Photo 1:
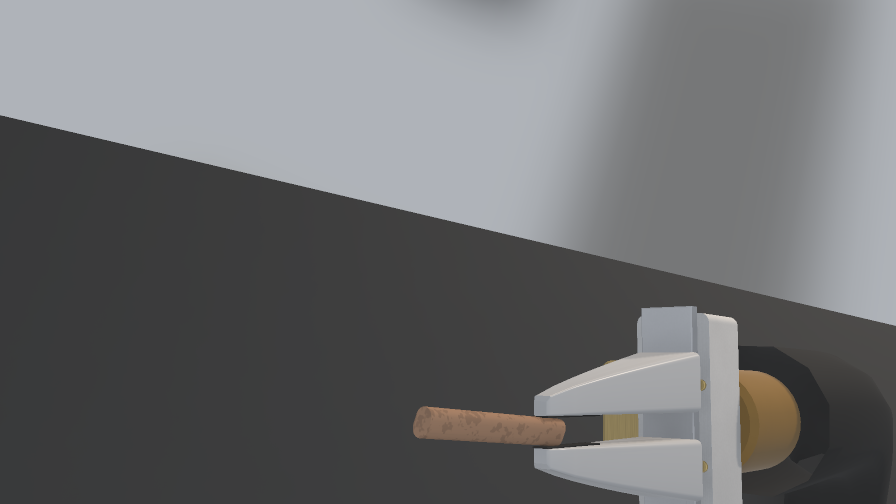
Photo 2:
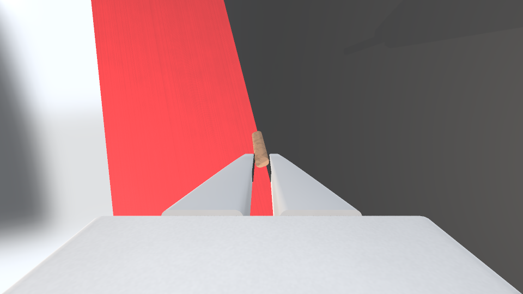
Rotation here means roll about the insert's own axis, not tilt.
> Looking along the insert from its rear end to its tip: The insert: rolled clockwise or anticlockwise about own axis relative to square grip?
anticlockwise
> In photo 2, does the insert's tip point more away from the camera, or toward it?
away
